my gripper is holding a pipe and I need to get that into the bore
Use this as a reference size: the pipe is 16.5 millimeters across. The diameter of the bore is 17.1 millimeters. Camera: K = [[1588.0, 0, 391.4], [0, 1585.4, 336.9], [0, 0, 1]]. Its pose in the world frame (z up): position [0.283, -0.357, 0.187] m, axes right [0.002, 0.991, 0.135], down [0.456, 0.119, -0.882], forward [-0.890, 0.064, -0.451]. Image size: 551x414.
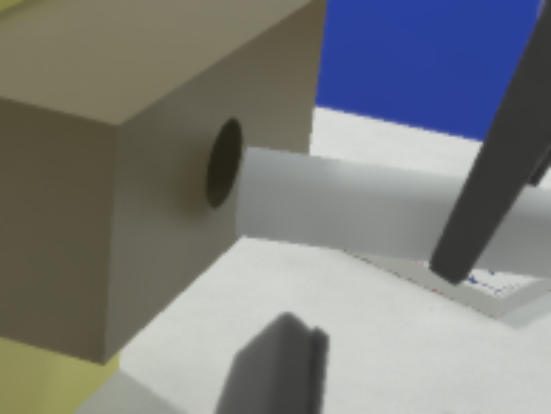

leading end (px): [242, 191]
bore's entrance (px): [224, 163]
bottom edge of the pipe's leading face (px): [236, 235]
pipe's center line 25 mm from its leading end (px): [377, 210]
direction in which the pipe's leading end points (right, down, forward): [-0.99, -0.14, -0.02]
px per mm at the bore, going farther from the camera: 1.8
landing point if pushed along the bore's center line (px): [222, 186]
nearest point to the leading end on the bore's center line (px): [244, 168]
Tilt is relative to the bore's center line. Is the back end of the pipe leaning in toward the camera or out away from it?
away
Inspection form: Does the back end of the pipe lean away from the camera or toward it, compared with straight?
The back end leans 13° away from the camera.
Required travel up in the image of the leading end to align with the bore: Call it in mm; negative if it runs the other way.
4.1
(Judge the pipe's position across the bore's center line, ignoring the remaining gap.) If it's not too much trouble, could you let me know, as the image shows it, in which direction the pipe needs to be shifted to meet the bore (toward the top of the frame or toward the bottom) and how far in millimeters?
Toward the top of the frame, 4.1 mm
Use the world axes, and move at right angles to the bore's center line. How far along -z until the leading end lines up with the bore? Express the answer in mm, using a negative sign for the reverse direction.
-4.6
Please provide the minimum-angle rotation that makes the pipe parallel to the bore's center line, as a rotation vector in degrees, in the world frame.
[0, 0, -14]
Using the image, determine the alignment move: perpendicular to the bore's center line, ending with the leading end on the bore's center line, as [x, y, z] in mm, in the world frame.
[0.2, -0.1, 4.6]
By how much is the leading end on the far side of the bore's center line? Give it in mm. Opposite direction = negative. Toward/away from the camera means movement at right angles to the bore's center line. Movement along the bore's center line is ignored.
2.0
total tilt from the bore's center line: 14 degrees
